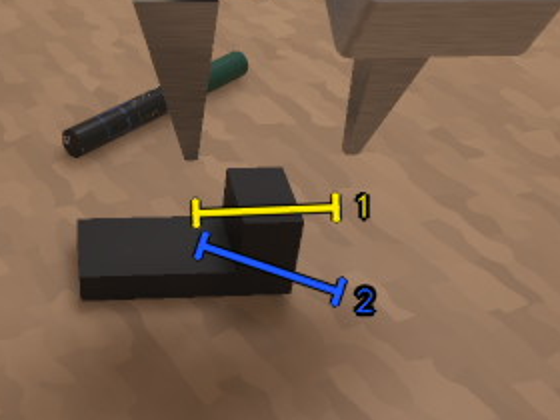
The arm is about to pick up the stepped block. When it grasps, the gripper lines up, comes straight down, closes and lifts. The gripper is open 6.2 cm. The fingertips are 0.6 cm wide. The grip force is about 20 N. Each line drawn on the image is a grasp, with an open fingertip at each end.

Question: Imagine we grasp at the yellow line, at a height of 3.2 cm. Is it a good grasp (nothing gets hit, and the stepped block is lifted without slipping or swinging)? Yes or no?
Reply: Yes
